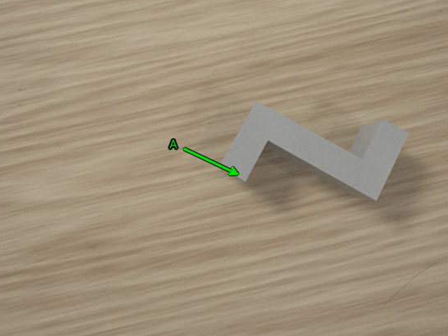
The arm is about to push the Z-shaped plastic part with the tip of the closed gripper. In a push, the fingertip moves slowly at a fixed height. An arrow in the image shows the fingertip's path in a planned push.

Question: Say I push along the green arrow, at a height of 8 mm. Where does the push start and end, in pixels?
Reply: From (184, 148) to (237, 173)

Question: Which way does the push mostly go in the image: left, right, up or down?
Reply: right

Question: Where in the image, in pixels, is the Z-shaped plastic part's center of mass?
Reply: (308, 151)

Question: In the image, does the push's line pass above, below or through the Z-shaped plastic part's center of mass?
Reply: Below it

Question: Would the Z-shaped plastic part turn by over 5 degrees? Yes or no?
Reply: Yes
